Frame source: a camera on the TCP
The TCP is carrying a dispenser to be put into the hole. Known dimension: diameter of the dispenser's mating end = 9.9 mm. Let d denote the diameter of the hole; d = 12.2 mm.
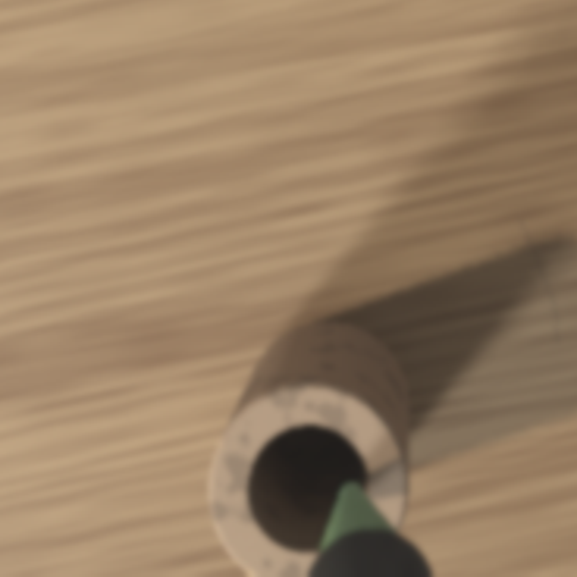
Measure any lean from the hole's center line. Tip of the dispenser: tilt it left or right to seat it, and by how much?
Right by 5°

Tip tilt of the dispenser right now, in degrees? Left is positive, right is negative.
+5°

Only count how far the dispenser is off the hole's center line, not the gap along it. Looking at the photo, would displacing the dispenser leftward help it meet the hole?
Yes
